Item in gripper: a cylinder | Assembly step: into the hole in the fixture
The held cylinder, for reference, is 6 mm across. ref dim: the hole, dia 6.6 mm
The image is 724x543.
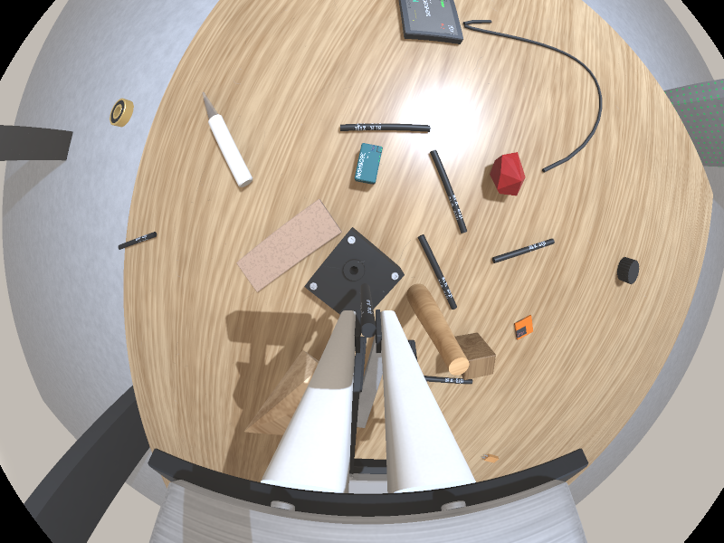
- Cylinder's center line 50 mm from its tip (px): (367, 310)

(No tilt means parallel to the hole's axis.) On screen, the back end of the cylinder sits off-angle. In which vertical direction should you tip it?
Down
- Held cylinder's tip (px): (365, 287)

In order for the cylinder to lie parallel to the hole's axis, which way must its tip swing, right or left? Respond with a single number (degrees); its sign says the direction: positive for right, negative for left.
+1

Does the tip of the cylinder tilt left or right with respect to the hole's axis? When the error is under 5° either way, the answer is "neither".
neither
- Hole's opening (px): (353, 270)
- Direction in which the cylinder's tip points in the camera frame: [-0.03, -0.16, 0.99]

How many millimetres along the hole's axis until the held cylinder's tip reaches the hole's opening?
Unclear when looking along the axis: about 10 to 30 mm. A look from the side would help.
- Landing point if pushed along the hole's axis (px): (365, 278)

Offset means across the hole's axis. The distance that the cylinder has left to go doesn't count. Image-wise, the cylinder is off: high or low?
Low
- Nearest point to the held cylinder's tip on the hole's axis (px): (352, 278)
